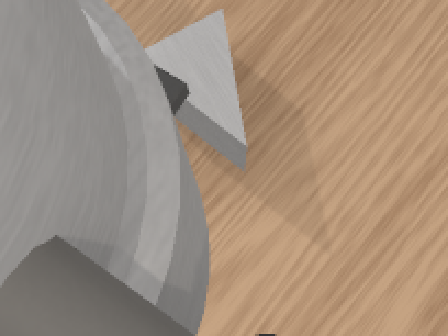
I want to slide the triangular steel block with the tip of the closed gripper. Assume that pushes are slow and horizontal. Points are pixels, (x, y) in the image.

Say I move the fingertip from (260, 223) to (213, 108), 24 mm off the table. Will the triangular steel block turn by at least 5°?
Yes.
